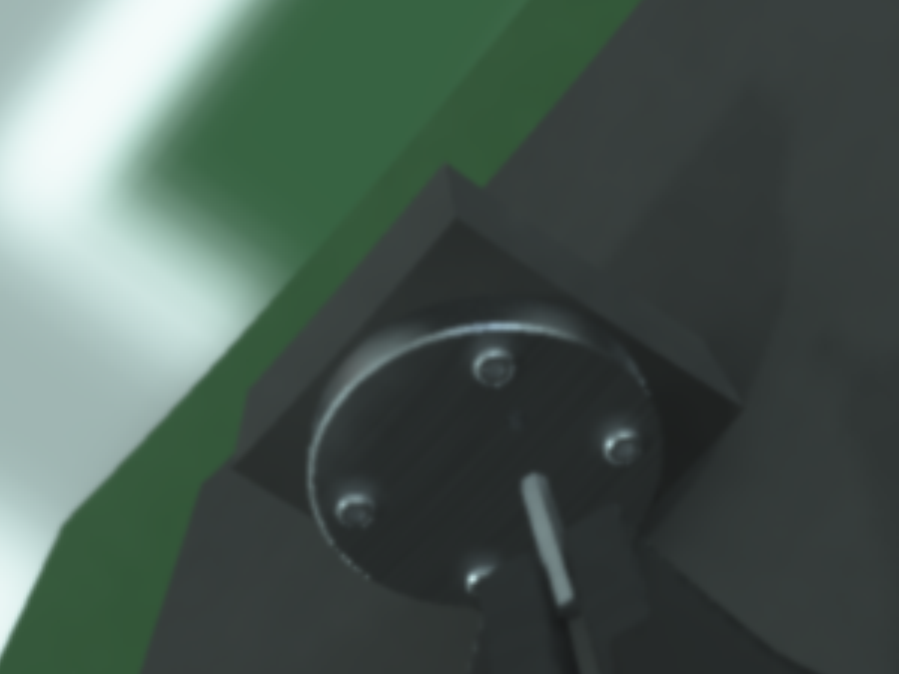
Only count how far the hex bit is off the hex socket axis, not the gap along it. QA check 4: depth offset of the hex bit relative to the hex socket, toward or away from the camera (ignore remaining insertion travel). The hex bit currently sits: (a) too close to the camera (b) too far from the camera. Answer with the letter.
a
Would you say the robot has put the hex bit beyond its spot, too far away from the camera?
No
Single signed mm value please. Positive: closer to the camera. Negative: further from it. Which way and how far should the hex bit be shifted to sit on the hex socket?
-10.0
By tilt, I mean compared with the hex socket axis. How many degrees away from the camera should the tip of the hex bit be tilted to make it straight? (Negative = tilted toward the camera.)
-8°
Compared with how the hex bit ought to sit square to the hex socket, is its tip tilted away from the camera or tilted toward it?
Away from the camera
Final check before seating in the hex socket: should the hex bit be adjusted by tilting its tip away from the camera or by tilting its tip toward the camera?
It should be adjusted by tilting its tip 8° toward the camera.
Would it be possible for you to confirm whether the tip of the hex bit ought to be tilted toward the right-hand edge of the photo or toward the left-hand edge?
It ought to be tilted toward the right-hand edge.
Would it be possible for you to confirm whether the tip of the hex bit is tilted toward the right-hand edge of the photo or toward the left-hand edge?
It is tilted toward the left-hand edge.
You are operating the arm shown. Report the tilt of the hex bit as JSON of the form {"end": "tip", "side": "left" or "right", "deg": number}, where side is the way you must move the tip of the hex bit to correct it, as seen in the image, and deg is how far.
{"end": "tip", "side": "right", "deg": 2}
